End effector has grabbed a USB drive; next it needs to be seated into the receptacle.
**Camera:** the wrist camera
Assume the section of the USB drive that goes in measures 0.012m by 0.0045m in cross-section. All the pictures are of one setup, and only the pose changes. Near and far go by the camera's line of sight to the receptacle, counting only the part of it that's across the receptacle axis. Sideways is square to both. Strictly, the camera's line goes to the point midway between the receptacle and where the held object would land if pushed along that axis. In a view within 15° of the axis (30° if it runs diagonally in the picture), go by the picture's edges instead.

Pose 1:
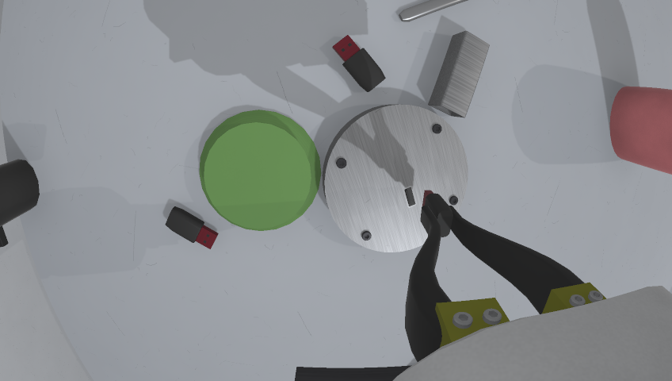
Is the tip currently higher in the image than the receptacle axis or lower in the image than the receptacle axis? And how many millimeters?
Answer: 2 mm higher
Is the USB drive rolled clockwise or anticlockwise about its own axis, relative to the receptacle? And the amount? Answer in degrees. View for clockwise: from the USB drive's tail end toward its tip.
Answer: 22° clockwise
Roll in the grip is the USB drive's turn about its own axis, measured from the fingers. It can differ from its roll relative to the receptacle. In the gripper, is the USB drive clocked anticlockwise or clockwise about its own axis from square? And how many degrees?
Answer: 3° clockwise
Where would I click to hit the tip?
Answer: (426, 199)
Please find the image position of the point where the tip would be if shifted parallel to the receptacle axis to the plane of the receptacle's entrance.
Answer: (418, 193)
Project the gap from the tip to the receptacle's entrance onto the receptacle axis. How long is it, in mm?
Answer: 14 mm

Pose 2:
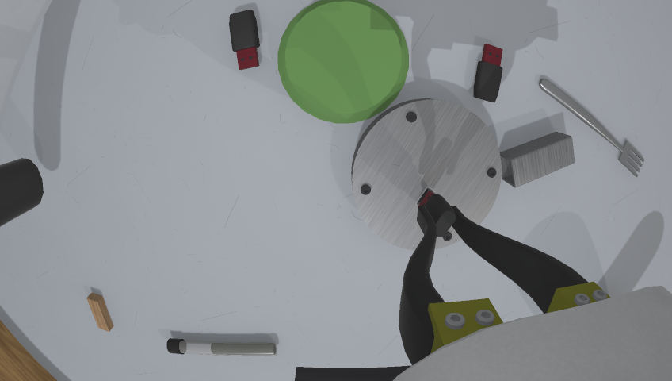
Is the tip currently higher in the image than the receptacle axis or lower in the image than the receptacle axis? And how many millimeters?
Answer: 0 mm
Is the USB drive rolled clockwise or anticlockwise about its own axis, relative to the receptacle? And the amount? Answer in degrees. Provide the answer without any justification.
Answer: 0°
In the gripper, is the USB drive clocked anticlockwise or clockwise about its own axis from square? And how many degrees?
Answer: 30° clockwise
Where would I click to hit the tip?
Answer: (426, 199)
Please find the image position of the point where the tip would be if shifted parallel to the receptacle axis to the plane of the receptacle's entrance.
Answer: (425, 197)
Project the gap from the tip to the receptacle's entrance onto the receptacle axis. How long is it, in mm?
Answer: 4 mm

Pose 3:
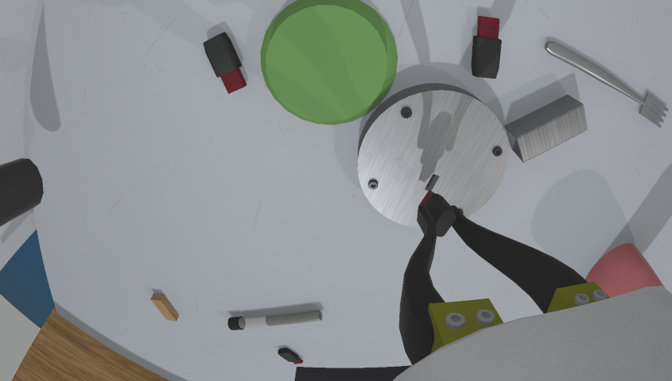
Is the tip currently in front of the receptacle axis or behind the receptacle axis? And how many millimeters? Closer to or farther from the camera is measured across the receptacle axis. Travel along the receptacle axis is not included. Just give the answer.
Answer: 2 mm behind
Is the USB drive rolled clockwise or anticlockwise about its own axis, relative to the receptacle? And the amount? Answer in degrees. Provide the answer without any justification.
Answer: 10° clockwise
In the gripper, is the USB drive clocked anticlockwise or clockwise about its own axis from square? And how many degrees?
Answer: 29° clockwise
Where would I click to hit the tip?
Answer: (426, 199)
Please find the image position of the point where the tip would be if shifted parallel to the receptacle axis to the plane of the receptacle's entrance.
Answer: (423, 188)
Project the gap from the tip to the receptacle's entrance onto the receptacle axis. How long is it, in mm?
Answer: 12 mm

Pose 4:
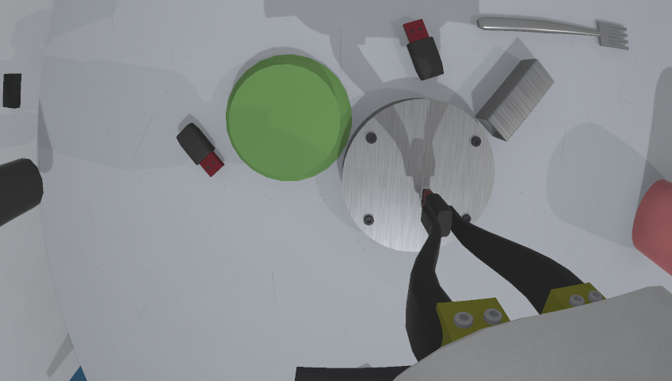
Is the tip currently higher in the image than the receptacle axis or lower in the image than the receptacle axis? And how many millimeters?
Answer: 0 mm
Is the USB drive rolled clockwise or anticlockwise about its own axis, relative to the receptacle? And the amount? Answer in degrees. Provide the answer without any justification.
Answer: 0°
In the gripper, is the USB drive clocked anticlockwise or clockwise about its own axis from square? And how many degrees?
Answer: 0°
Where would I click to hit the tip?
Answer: (426, 199)
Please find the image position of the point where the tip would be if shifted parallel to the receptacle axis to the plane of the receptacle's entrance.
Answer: (425, 198)
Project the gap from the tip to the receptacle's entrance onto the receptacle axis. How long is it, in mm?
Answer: 2 mm

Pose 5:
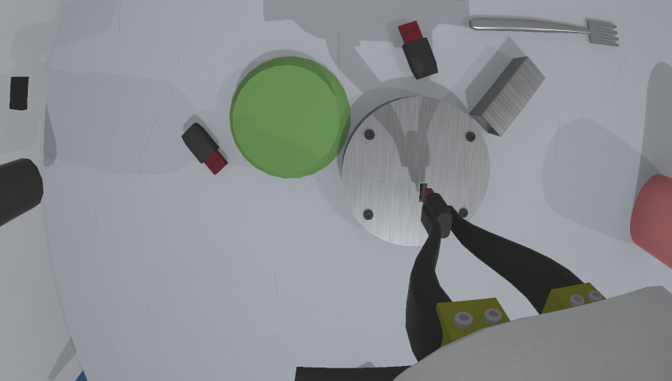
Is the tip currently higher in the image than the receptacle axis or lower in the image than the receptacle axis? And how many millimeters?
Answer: 0 mm
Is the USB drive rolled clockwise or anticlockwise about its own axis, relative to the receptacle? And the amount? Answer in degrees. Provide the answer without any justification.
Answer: 1° clockwise
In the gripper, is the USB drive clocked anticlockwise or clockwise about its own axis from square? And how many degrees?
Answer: 0°
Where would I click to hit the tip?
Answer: (426, 197)
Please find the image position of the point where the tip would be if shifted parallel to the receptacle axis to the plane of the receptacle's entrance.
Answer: (423, 192)
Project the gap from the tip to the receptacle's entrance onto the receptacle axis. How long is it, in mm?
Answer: 9 mm
